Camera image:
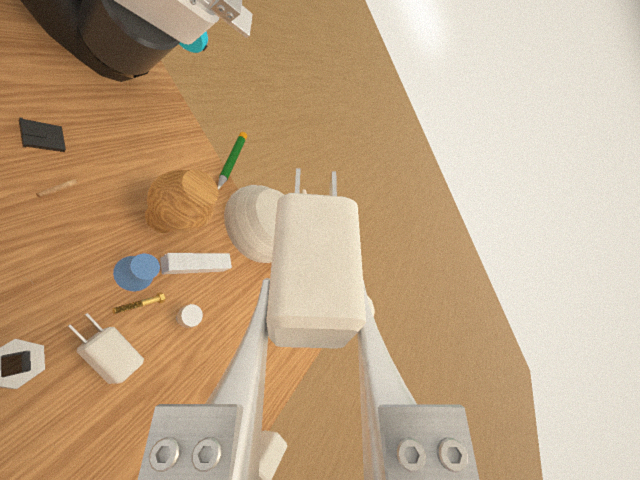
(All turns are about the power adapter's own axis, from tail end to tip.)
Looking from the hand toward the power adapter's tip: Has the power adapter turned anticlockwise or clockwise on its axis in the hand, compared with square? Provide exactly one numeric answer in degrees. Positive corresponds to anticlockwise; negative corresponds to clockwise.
-7

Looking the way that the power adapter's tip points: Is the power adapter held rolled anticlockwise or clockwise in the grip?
clockwise
